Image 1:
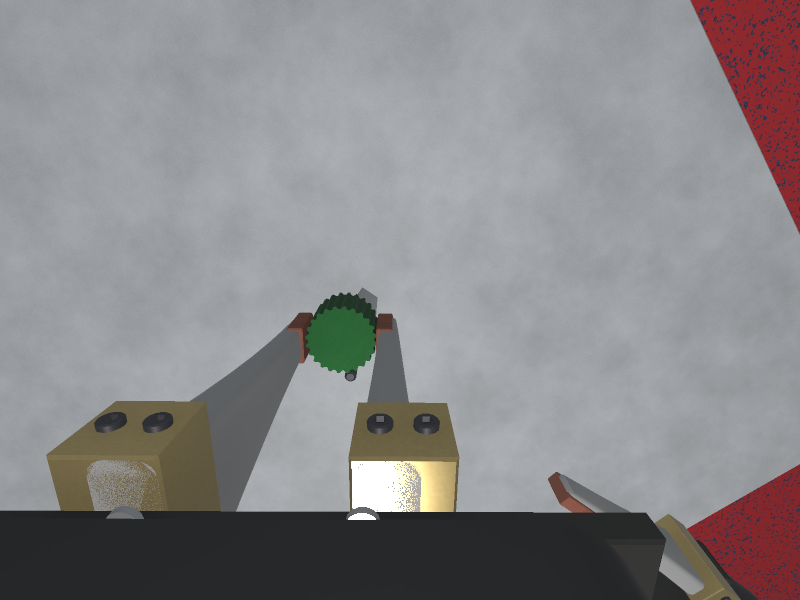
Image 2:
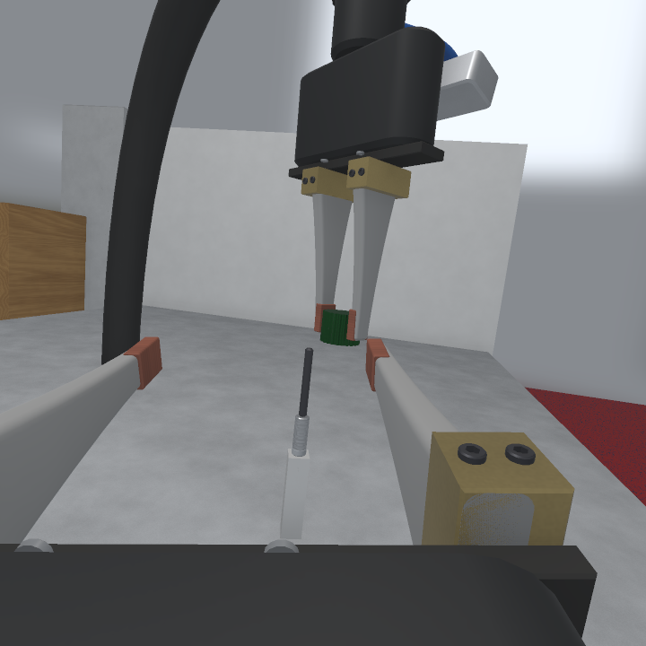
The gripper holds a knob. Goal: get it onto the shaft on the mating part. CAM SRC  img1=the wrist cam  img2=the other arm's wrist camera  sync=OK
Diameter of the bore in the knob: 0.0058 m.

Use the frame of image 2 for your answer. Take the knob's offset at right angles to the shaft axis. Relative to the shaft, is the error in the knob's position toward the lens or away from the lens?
Away from the lens
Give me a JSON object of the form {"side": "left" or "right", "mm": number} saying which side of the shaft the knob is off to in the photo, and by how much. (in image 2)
{"side": "right", "mm": 20}
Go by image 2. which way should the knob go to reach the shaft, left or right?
left
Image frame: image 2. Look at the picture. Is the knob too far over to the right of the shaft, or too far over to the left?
right
